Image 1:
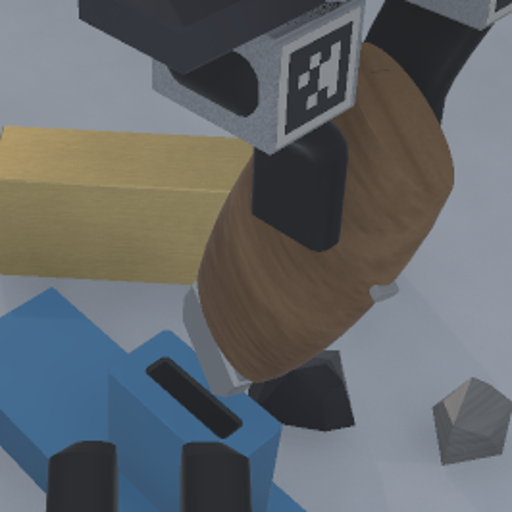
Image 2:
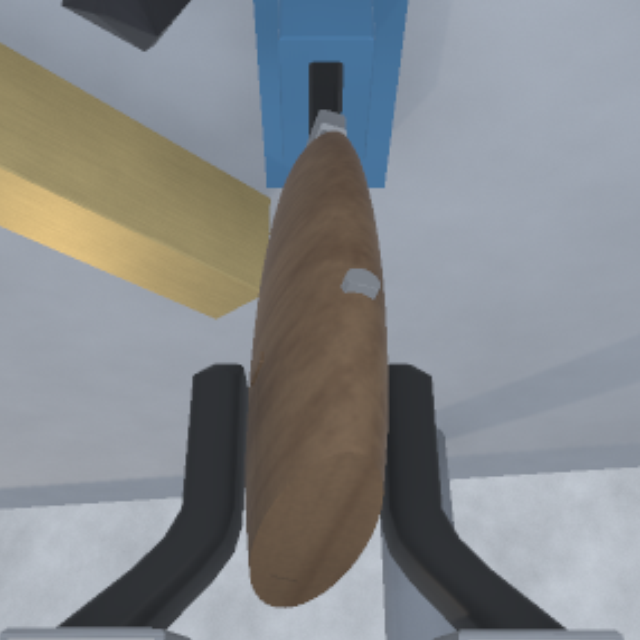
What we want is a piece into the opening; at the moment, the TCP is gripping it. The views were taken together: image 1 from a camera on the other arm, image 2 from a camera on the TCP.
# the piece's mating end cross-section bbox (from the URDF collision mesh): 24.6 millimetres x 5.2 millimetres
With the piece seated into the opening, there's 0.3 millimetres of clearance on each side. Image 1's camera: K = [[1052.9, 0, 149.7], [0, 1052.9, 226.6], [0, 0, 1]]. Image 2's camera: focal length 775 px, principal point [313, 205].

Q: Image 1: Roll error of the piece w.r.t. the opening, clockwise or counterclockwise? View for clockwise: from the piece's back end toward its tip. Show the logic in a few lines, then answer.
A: Across its tip, its midline runs from [189, 317] to [220, 392]
Matched to the opening, that would run from [179, 322] to [230, 387]
So it's rolled about 18° clockwise
Final answer: Clockwise
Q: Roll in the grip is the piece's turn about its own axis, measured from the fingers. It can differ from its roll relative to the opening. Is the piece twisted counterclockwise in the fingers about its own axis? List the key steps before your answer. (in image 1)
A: Across its tip, its midline runs from [189, 317] to [220, 392]
Square in the fingers, that would run from [179, 322] to [230, 387]
So it's rolled about 18° clockwise
Final answer: No
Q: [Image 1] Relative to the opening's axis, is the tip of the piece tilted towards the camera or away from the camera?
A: Away
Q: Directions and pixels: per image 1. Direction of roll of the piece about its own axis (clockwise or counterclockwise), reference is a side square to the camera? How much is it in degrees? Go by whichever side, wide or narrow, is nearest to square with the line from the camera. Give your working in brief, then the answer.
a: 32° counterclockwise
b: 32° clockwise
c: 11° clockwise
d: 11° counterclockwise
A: Across its tip, its midline runs from [189, 317] to [220, 392]
Square to the camera, that would run from [172, 327] to [236, 381]
So it's rolled about 32° clockwise
Final answer: b
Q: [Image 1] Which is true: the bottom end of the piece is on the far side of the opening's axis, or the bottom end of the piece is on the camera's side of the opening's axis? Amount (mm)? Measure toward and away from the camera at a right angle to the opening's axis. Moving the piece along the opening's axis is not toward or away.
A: Far side, 1.8 mm
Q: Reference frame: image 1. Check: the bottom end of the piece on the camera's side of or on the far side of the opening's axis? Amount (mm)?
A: Far side, 1.8 mm
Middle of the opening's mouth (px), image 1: [193, 396]
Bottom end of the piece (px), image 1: [204, 354]
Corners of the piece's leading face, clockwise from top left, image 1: [182, 319], [197, 315], [227, 390], [212, 394]
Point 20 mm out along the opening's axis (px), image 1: [198, 339]
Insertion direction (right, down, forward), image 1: [-0.03, 0.73, 0.68]
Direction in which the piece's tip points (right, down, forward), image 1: [-0.28, 0.49, 0.83]
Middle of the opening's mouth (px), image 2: [325, 105]
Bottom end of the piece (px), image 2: [314, 150]
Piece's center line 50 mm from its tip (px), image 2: [313, 296]
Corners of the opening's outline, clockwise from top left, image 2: [312, 64], [339, 64], [336, 142], [312, 142]
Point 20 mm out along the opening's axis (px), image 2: [326, 175]
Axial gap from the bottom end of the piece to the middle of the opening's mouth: 13.2 mm
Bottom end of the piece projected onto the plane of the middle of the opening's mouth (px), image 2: [313, 105]
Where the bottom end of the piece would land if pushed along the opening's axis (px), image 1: [201, 390]
